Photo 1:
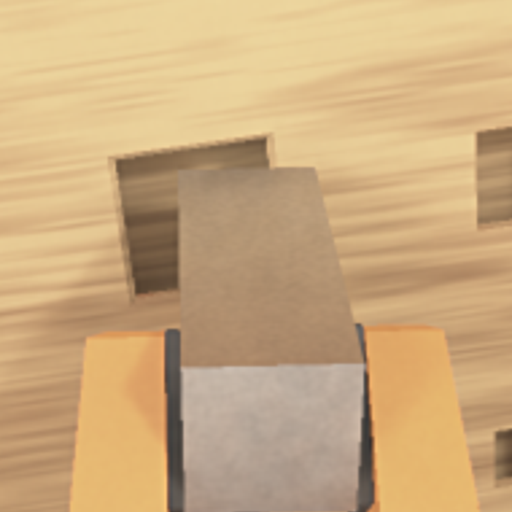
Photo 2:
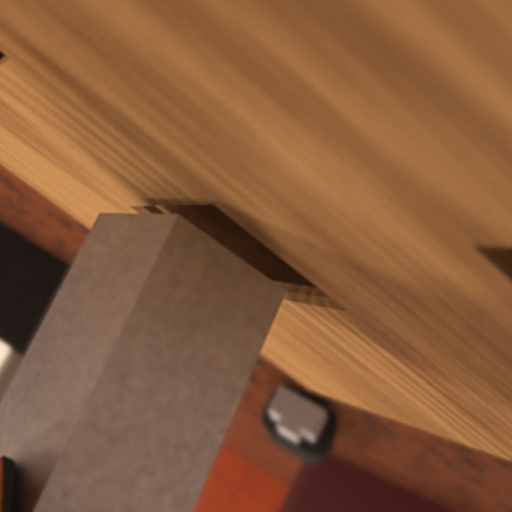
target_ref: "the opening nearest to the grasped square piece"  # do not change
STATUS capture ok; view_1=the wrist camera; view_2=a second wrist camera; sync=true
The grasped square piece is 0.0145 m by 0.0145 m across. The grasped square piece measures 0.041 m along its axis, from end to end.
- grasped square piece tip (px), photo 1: (246, 231)
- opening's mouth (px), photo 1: (200, 222)
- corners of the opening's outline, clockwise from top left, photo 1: (114, 162), (267, 139), (281, 279), (136, 301)
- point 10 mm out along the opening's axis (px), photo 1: (208, 257)
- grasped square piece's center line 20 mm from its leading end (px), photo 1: (256, 319)
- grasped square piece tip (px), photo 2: (188, 250)
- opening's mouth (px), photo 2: (229, 254)
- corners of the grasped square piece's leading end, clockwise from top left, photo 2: (99, 212), (178, 214), (286, 291), (196, 277)
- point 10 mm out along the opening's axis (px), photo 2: (182, 337)
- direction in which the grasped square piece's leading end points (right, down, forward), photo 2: [0.45, -0.85, 0.28]
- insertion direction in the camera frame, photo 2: [0.53, -0.81, 0.25]
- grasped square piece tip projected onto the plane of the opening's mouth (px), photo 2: (200, 229)
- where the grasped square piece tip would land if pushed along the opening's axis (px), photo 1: (243, 222)

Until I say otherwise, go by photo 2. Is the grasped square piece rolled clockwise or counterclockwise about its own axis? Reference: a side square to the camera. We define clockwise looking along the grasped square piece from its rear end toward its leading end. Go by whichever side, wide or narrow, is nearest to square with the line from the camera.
clockwise

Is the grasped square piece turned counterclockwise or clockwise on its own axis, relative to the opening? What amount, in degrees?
6° clockwise

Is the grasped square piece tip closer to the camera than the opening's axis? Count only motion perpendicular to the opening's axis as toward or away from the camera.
yes

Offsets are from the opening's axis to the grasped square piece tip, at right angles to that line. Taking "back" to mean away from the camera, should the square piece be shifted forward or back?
back

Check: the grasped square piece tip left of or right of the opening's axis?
left

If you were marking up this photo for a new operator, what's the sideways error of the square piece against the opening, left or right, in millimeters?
Left, 4 mm

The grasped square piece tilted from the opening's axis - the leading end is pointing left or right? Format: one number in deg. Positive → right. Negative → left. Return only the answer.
-5

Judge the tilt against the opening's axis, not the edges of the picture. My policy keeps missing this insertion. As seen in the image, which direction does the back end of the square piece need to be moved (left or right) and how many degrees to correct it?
Left, 5 degrees
